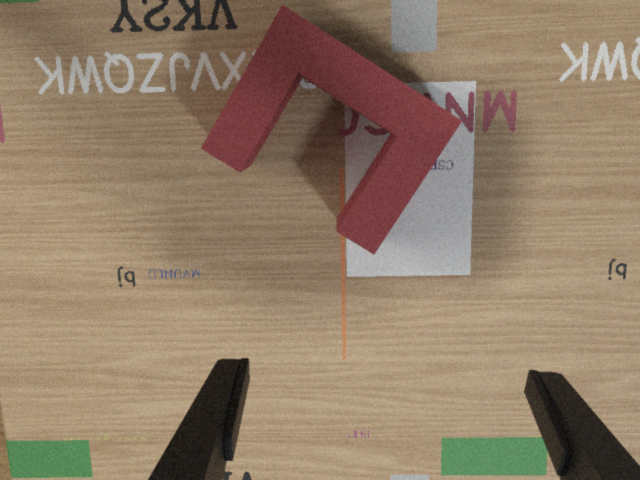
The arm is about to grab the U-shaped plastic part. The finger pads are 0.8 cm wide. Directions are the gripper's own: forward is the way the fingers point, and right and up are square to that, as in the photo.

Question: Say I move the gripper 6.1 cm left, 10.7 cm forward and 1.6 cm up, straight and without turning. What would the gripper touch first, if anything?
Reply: The U-shaped plastic part

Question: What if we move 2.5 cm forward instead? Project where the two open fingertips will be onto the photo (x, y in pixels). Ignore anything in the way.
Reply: (261, 314) and (502, 323)
